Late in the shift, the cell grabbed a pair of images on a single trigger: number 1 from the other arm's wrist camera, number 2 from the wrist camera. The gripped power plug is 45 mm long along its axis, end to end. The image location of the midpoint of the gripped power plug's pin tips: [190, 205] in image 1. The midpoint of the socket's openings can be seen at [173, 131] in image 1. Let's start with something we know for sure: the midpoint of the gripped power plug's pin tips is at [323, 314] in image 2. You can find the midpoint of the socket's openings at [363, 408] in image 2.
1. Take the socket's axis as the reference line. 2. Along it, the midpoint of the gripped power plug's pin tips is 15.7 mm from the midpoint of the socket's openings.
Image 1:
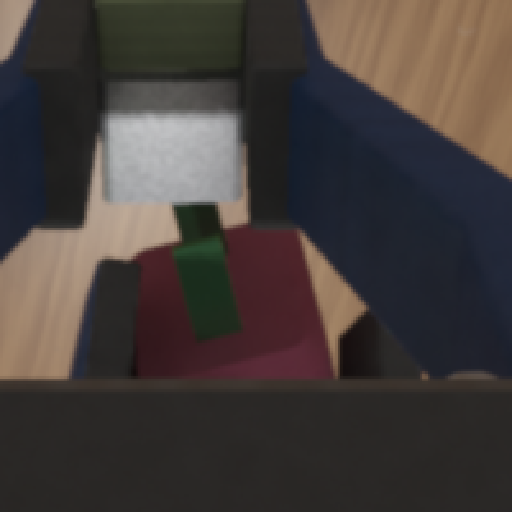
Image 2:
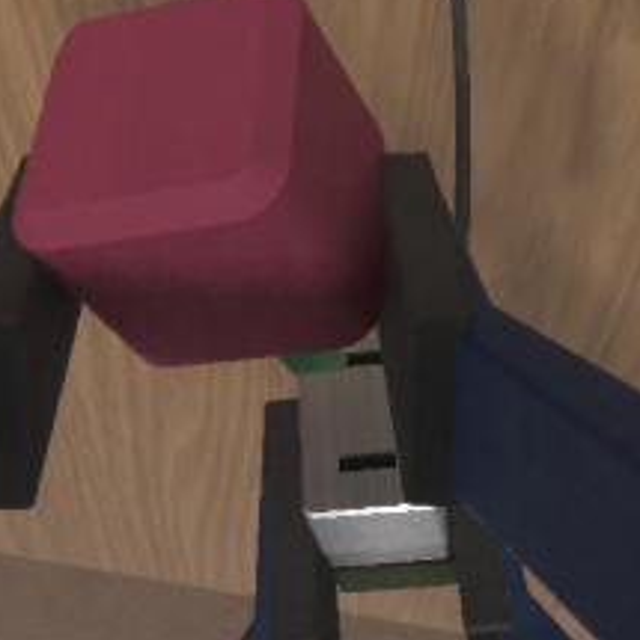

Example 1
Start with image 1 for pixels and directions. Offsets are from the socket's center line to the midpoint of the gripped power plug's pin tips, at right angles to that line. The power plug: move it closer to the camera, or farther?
Closer

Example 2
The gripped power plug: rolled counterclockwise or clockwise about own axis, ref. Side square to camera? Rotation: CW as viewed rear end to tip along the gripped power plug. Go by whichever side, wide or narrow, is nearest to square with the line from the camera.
counterclockwise

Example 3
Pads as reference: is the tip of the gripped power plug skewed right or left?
left

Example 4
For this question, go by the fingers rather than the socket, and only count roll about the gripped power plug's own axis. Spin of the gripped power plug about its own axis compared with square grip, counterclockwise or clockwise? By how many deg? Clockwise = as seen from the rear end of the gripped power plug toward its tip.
clockwise, 6°

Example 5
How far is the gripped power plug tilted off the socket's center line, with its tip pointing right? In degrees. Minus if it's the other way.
-12

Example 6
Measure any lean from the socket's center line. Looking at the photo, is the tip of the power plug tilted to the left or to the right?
To the left.

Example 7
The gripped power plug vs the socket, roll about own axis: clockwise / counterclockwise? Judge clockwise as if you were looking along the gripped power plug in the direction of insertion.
clockwise
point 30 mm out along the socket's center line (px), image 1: [175, 316]
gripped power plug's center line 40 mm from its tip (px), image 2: [171, 121]
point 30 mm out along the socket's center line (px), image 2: [322, 284]
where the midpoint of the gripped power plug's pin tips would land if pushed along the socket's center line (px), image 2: [344, 375]
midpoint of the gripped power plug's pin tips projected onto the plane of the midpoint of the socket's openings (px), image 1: [190, 108]

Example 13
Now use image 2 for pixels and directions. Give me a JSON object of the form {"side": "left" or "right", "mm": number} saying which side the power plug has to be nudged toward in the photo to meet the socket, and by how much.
{"side": "right", "mm": 0.9}

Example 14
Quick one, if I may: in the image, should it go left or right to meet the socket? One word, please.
right
